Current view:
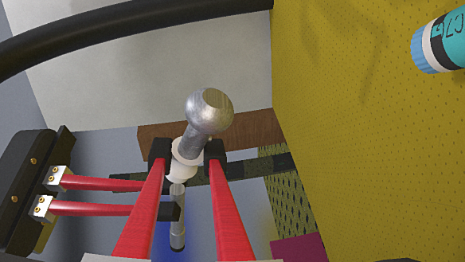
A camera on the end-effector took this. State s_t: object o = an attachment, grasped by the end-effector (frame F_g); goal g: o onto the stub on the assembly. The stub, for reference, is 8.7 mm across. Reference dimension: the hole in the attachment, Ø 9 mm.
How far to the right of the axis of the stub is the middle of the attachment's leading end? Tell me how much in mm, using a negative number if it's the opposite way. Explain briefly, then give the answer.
Leading end at [176, 173], stub at [177, 188]
Gap along the axis ≈ 19.4 mm
Pushed straight on, it lands at [176, 192]
Its miss has a component of 0.6 px to the left
Scale that way ≈ 1.81 px/mm
Offset = 0.6 / 1.81 = 0.3 mm
Answer: -0.3

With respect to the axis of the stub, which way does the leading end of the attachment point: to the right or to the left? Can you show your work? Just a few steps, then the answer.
Leading end at [176, 173]
50 mm back along its center line: [209, 111]
If it were straight, that would be at [176, 105]
The difference has a component of 33.0 px to the right
At about 2.42 px/mm, that's 33.0 / 2.42 = 13.6 mm
Its tail end leans asin(13.6 / 50) = 16° that way, so its leading end points to the left
Answer: Left

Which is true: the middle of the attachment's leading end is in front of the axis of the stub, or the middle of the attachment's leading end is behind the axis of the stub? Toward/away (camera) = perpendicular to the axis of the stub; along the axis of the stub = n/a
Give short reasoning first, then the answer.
Leading end at [176, 173], stub at [177, 188]
Gap along the axis ≈ 19.4 mm
Pushed straight on, it lands at [176, 192]
Its miss has a component of 3.1 px toward the viewer
Scale that way ≈ 1.5 px/mm
Offset = 3.1 / 1.5 = 2.1 mm
Answer: In front

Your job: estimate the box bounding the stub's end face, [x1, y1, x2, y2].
[169, 182, 185, 195]

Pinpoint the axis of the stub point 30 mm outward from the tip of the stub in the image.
[177, 157]

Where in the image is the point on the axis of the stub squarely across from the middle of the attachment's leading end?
[177, 169]
